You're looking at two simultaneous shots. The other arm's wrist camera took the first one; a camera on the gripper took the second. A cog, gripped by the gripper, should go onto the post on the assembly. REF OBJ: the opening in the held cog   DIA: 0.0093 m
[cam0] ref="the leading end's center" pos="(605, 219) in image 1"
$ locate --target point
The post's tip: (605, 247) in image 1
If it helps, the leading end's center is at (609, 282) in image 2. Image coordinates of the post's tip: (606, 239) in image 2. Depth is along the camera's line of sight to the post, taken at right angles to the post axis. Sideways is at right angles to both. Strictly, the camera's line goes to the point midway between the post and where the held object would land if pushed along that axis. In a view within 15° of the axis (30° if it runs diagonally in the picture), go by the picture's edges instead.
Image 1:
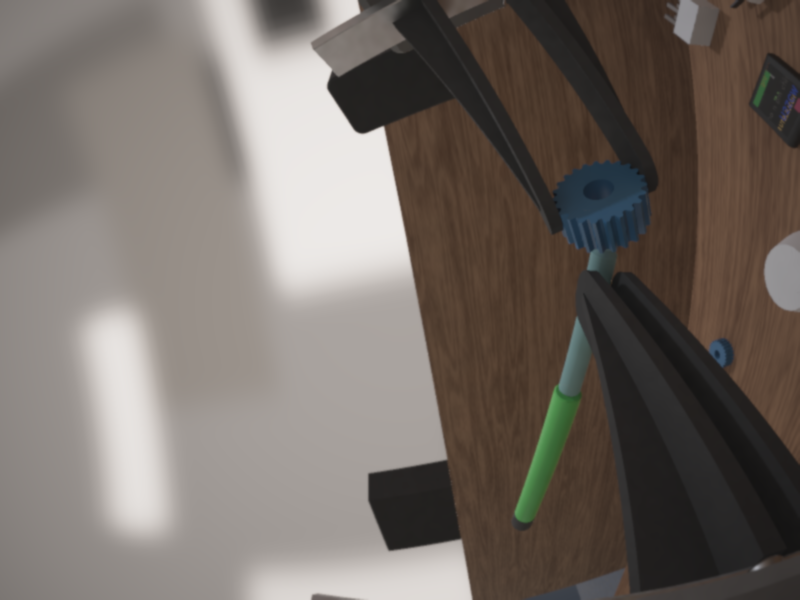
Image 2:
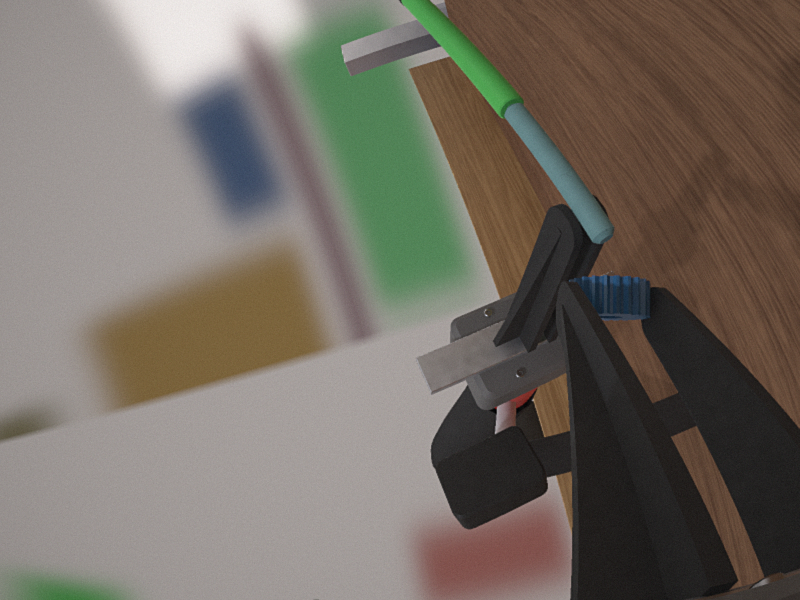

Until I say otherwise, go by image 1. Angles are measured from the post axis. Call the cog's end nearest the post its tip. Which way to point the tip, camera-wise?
Toward the camera.
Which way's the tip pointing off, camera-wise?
Away from the camera.
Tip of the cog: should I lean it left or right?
Left.
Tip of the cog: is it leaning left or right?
Right.
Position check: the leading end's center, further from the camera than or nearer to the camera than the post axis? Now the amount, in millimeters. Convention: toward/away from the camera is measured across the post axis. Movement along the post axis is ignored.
Nearer, 7 mm
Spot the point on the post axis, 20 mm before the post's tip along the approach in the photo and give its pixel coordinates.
(616, 189)
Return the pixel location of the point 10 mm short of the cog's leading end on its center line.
(599, 193)
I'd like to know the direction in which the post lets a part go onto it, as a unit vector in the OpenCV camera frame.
[0.02, 0.85, 0.53]
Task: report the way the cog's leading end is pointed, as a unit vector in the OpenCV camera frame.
[0.48, 0.61, 0.63]
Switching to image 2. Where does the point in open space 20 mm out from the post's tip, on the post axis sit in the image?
(637, 290)
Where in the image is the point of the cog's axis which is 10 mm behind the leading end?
(608, 312)
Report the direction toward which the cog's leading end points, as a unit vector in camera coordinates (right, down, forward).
[0.06, -0.99, 0.10]
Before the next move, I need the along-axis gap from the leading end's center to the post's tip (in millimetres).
12 mm
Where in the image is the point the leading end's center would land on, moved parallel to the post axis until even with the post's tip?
(590, 252)
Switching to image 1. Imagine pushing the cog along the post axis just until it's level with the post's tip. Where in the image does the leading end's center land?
(598, 255)
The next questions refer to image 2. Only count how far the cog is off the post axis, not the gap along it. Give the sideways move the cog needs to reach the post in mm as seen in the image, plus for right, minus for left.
+7 mm
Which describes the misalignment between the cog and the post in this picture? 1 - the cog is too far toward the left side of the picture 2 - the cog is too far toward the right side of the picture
1
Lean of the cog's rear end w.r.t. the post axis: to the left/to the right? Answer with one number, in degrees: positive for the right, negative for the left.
-31
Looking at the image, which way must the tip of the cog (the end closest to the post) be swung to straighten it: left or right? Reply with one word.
left
